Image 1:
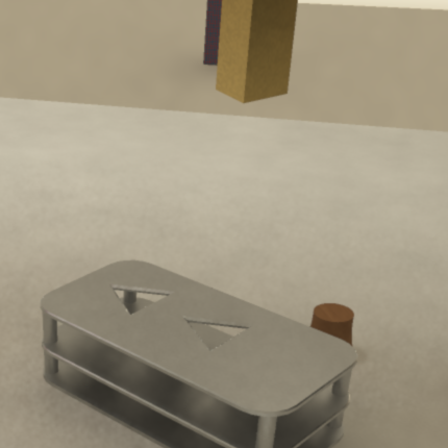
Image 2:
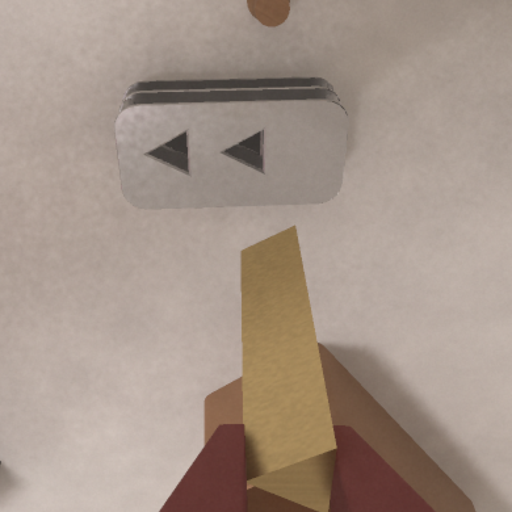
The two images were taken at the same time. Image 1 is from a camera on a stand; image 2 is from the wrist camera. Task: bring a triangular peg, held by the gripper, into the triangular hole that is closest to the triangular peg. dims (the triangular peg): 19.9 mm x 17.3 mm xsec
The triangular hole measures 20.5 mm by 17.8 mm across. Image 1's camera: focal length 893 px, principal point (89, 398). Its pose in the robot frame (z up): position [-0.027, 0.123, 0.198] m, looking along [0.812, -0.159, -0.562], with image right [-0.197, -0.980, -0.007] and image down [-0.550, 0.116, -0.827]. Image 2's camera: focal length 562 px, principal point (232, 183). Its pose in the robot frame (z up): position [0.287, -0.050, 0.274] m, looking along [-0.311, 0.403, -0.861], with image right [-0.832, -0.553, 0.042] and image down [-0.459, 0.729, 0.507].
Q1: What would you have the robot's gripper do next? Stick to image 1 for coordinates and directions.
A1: Swing the triangular peg's rear end 5° nearer to the camera, pivoting on its tip. Shift the triangular peg 4 mm to the left. Then slide it straight in.
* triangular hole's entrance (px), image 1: (215, 330)
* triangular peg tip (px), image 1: (248, 95)
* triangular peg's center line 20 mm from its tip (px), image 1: (256, 16)
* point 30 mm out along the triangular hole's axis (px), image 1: (222, 243)
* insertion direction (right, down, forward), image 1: [0.01, 0.83, 0.56]
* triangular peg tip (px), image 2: (276, 251)
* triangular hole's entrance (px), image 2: (250, 151)
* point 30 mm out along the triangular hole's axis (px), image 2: (255, 186)
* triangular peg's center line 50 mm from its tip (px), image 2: (288, 363)
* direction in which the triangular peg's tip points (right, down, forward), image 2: [0.01, -0.45, 0.89]
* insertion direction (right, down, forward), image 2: [-0.04, -0.51, 0.86]
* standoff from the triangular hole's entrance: 74 mm
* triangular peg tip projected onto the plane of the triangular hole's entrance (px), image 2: (257, 147)
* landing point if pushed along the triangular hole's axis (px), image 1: (227, 331)
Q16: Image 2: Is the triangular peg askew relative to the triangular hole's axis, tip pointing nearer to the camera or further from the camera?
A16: further
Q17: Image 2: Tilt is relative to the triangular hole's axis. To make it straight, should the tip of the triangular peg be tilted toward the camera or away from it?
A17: The tip should be tilted 4° toward the camera.
